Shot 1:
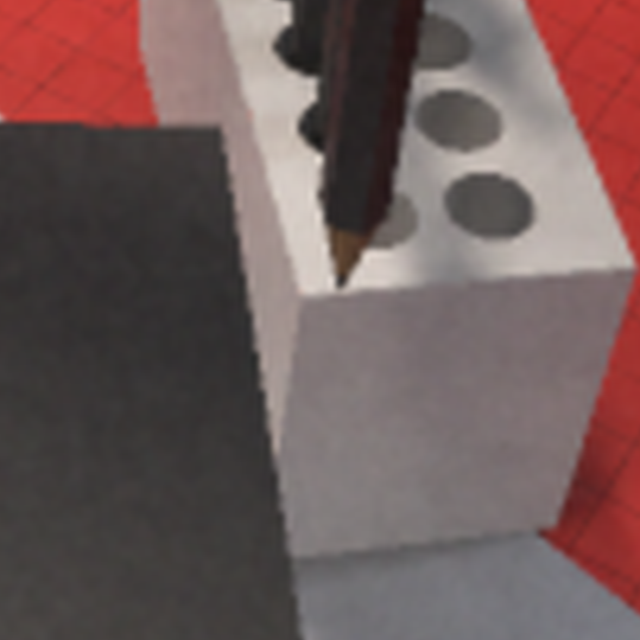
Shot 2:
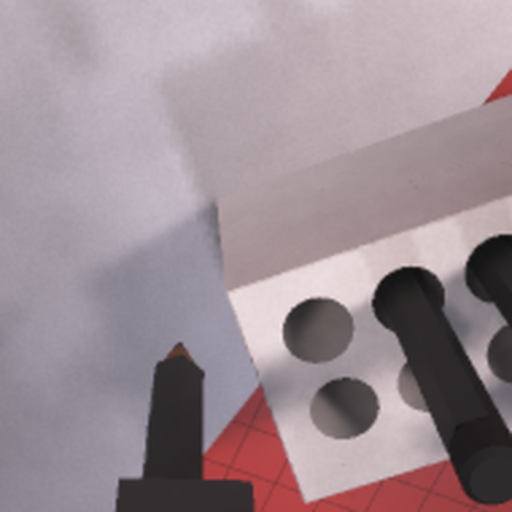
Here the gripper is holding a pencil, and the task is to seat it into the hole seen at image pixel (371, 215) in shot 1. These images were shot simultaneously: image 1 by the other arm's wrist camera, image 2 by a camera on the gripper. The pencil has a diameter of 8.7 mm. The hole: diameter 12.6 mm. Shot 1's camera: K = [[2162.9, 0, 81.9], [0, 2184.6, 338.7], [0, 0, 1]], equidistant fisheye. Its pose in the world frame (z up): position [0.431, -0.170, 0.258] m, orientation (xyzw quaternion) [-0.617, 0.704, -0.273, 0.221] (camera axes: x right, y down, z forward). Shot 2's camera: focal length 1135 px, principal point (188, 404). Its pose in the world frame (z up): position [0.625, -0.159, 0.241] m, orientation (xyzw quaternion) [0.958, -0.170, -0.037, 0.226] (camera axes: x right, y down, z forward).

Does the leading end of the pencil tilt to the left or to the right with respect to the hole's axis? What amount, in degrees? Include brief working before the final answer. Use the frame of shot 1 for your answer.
Leading end at (340, 288)
30 mm back along its center line: (368, 106)
If it were straight, that would be at (370, 102)
The difference has a component of 1.4 px to the left
At about 9.09 px/mm, that's 1.4 / 9.09 = 0.2 mm
Its rear end leans asin(0.2 / 30) = 0° that way
Answer: 0 deg
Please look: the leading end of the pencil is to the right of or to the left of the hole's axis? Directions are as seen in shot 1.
left
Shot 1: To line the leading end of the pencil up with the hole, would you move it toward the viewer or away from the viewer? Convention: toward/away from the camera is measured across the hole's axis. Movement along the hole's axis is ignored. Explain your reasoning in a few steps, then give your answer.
Shot 1: leading end at (340, 288), hole at (371, 215)
Shot 2: leading end at (179, 344), hole at (318, 330)
Let g be the gap along the axis, d the offset away from shot 1's camera, and s the offset to the right in shot 1
s ≈ -2.3 mm
In shot 1 it looks -9.2 mm out along the axis: 0.71 g + 0.7 d = -9.2
In shot 2 it looks -22.5 mm across the axis (right is positive): 0.96 d - 0.29 s = -22.5
Solving: g = 10.8 mm, d = -24.1 mm
Answer: away
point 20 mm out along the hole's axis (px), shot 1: (390, 102)
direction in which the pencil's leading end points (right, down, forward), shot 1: [-0.02, 0.64, 0.77]
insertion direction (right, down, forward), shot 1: [-0.03, 0.66, 0.75]
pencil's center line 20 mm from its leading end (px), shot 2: (176, 396)
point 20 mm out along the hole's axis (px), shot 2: (331, 379)
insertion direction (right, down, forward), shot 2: [-0.01, -0.45, 0.89]
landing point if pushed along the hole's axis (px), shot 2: (180, 318)
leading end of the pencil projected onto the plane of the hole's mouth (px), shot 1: (330, 349)
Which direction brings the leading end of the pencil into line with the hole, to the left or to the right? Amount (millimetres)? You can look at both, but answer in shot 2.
23.7 mm right
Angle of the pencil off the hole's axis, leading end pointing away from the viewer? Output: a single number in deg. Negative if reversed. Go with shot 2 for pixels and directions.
0
